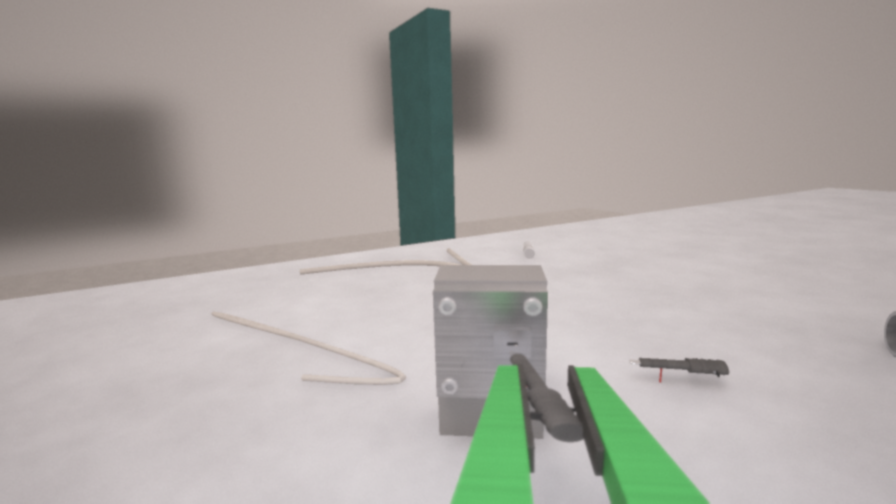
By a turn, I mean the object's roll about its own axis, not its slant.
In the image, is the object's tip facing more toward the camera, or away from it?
away
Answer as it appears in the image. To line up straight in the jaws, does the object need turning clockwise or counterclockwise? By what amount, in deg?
18.0° counterclockwise
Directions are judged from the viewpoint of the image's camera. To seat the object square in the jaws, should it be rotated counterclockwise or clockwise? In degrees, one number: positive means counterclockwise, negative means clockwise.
+18.0
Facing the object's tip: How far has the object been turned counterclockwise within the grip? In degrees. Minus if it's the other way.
+18.0
